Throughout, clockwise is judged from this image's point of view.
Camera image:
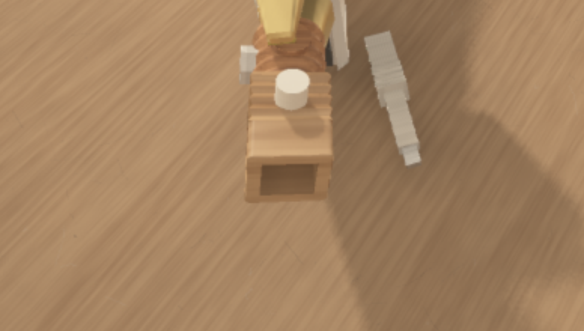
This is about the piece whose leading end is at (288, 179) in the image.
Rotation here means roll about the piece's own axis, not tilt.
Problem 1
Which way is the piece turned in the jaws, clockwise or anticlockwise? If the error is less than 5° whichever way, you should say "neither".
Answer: clockwise
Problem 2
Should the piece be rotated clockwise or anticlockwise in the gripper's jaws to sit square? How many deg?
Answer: anticlockwise, 11°
